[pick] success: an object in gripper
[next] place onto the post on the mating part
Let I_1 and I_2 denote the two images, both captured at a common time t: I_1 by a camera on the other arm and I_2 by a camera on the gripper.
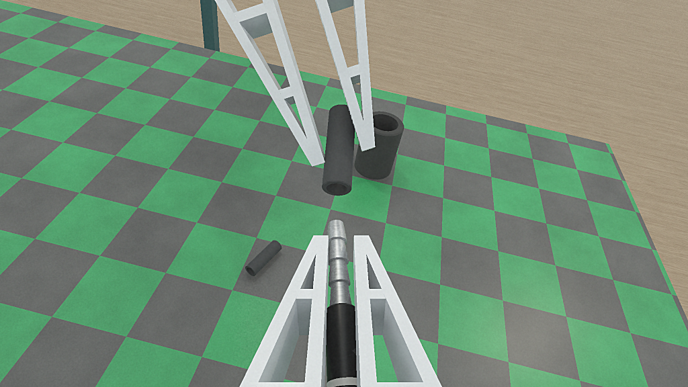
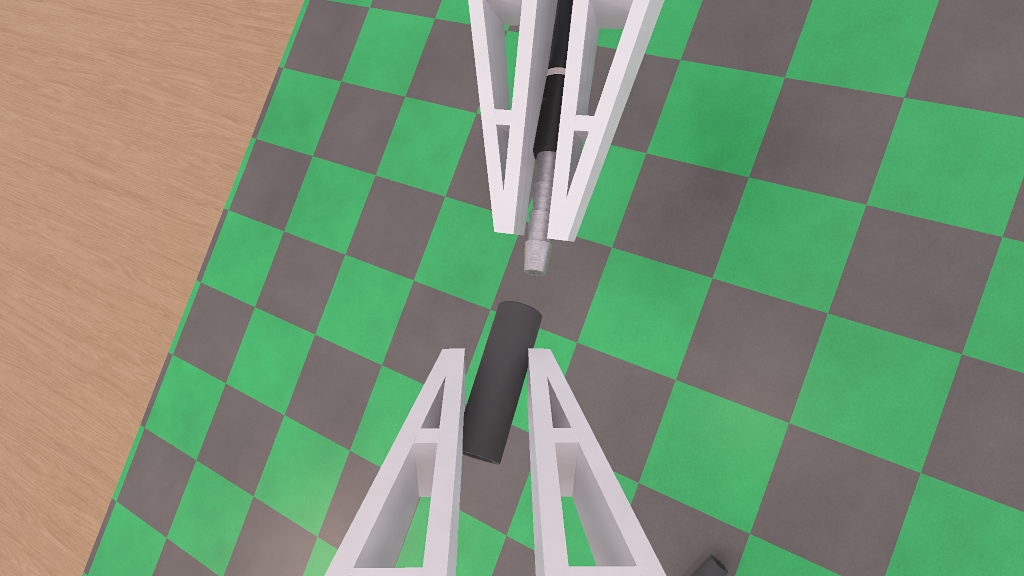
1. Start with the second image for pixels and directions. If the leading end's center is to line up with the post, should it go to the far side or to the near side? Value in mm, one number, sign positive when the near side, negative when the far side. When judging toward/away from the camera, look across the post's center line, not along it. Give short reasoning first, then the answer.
The second image: leading end at (520, 310), post at (534, 272)
The first image: leading end at (336, 188), post at (335, 224)
Let g be the gap along the axis, d the offset away from the second image's camera, and s the offset to the right in the second image
s ≈ -2.0 mm
In the second image it looks 8.1 mm out along the axis: 0.97 g + 0.26 d = 8.1
In the first image it looks 11.2 mm out along the axis: 0.83 g - 0.55 d - 0.11 s = 11.2
Solving: g = 9.8 mm, d = -5.2 mm
Final answer: -5.2

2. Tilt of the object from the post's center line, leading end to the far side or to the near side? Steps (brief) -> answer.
If it were straight, the object would be seen about 79° from end-on
It's seen about 71° from end-on
Its tail end leans 79 - 71 = 8° to the near side, so its leading end points to the far side
Final answer: Far side

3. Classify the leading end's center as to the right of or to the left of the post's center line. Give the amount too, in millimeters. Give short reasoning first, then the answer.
Leading end at (520, 310), post at (534, 272)
Gap along the axis ≈ 9.8 mm
Pushed straight on, it lands at (526, 265)
Its miss has a component of 9.1 px left
Scale that way ≈ 4.6 px/mm
Offset = 9.1 / 4.6 = 2.0 mm
Final answer: 2.0 mm left

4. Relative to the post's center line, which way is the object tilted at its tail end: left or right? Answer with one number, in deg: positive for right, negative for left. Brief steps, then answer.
Leading end at (520, 310)
30 mm back along its center line: (477, 451)
If it were straight, that would be at (500, 457)
The difference has a component of 22.7 px left
At about 5.11 px/mm, that's 22.7 / 5.11 = 4.4 mm
Its tail end leans asin(4.4 / 30) = 8° that way, so its leading end points right
Final answer: -8
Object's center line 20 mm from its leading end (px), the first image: (340, 138)
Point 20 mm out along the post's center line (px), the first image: (332, 176)
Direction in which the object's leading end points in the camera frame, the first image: [-0.06, 0.87, -0.49]
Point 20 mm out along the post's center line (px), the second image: (523, 362)
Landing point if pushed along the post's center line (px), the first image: (338, 213)

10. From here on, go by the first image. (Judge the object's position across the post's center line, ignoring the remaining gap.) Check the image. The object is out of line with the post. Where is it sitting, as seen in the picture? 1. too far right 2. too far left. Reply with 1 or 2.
1
